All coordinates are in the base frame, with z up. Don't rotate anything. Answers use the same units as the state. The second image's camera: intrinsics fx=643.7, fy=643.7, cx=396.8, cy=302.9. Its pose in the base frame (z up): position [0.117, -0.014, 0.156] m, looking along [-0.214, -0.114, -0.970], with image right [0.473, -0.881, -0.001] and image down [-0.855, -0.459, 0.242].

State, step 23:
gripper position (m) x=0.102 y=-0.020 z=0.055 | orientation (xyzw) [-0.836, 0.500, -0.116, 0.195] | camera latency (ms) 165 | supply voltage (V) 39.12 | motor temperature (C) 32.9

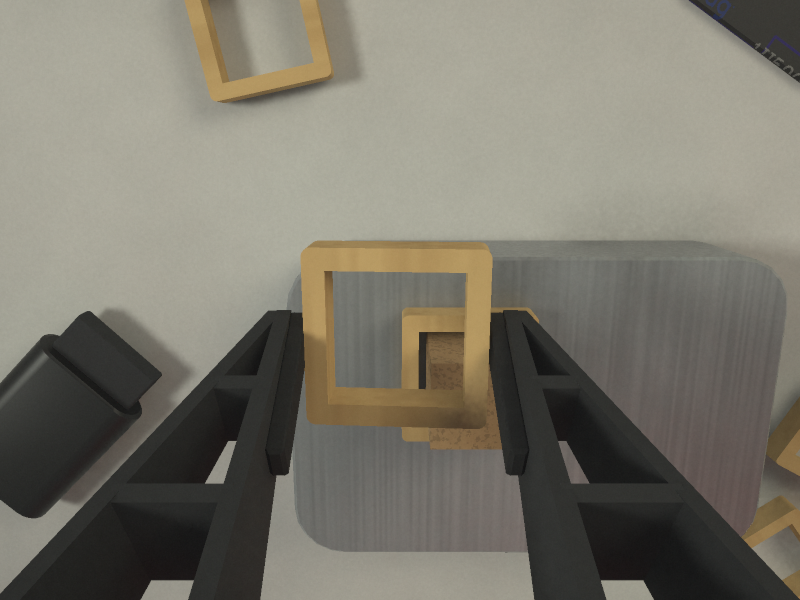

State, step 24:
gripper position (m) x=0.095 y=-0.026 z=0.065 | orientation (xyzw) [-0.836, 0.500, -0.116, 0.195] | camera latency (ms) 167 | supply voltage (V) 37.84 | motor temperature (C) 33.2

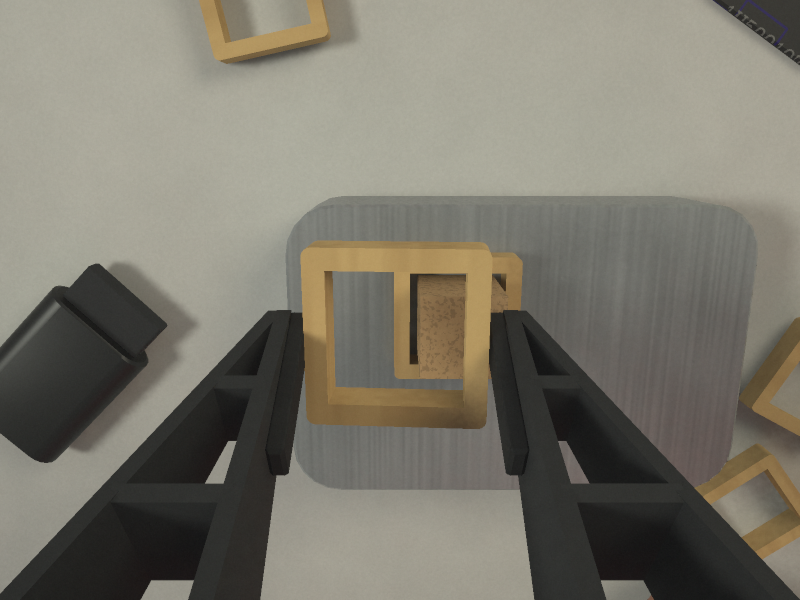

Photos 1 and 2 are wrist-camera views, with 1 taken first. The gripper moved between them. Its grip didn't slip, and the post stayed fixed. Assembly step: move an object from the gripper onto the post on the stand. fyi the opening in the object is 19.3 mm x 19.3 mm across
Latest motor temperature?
33.2 C
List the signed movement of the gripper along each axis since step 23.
x=-0.007 y=-0.006 z=0.010
